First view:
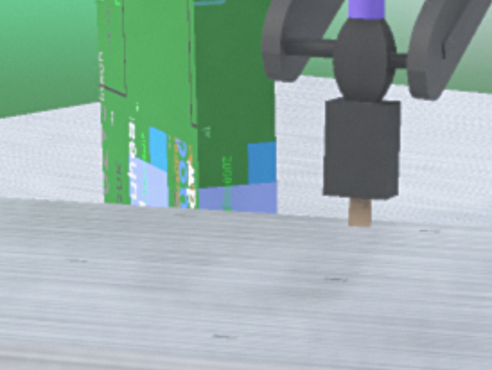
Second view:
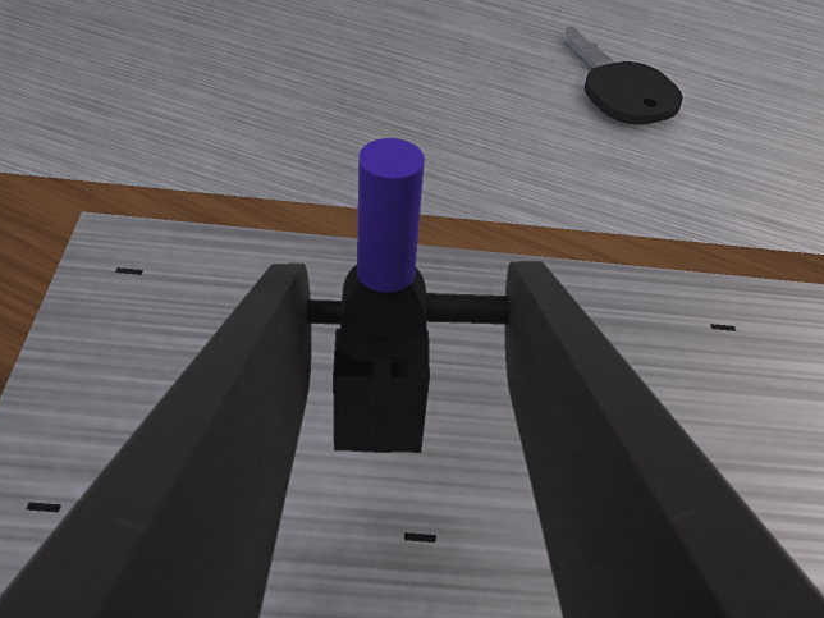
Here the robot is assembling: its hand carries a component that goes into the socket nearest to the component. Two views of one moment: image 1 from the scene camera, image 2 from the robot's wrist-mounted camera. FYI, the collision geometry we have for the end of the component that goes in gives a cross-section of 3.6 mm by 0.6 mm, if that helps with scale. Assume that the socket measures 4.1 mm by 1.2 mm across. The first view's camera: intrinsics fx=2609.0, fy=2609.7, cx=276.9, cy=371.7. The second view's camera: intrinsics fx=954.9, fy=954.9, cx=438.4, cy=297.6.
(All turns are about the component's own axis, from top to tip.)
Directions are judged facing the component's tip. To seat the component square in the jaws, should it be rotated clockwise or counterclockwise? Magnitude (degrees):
0°
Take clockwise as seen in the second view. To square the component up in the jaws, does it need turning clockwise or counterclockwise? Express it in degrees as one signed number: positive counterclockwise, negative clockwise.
0
